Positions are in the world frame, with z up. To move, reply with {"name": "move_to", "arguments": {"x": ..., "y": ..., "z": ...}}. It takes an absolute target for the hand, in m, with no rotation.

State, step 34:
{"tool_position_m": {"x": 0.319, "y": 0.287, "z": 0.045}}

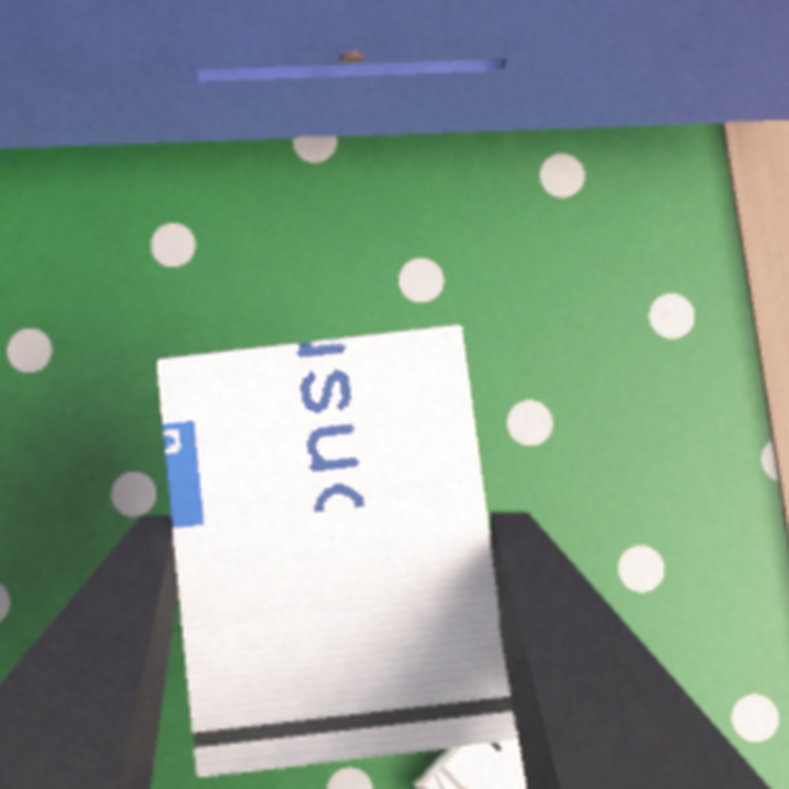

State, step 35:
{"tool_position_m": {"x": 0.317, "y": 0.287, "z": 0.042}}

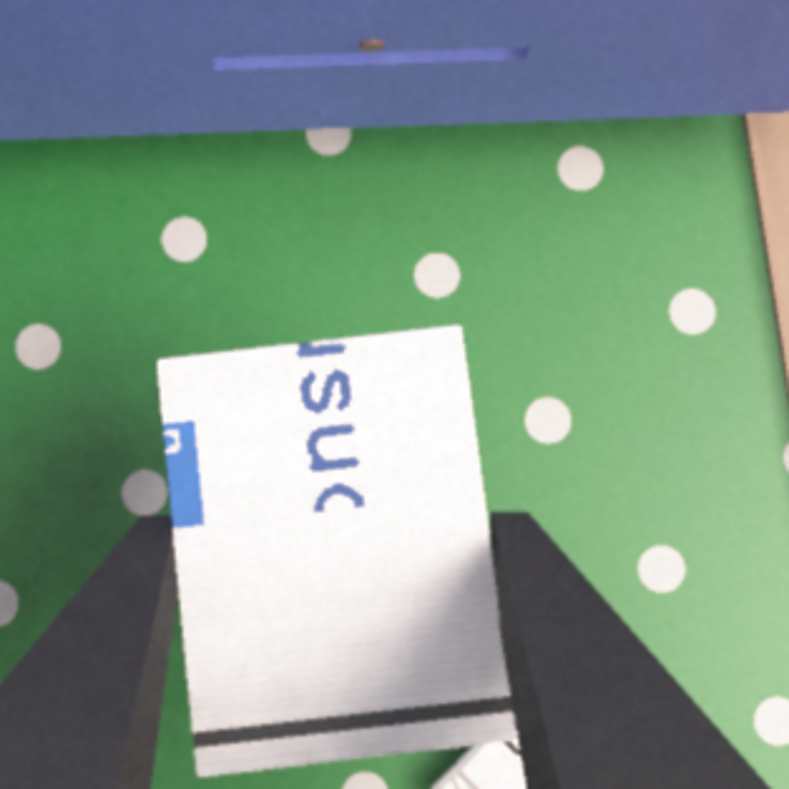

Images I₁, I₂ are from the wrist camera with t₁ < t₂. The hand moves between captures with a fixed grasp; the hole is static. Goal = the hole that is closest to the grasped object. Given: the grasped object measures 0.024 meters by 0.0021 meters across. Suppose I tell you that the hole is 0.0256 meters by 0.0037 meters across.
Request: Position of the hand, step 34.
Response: {"x": 0.319, "y": 0.287, "z": 0.045}
